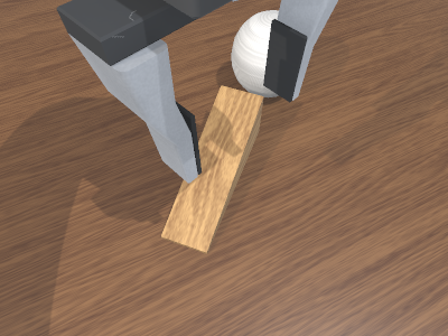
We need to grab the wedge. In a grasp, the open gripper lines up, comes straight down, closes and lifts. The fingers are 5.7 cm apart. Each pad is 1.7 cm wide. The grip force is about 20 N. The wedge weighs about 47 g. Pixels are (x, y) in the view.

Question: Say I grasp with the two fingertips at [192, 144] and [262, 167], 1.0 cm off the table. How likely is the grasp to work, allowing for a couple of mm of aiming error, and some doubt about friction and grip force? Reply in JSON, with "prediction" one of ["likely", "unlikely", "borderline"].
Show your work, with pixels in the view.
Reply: Way in: clear.
The fingers overlap it by 1.7 cm from their tips.
Width at the pads: 3.3 cm
Once gripped, the pads press on it head-on.
Weight: about 47 g
Center of mass: [222, 152], 0.1 cm horizontally from the middle of where it's gripped
The pads can hold that.
Answer: {"prediction": "likely"}
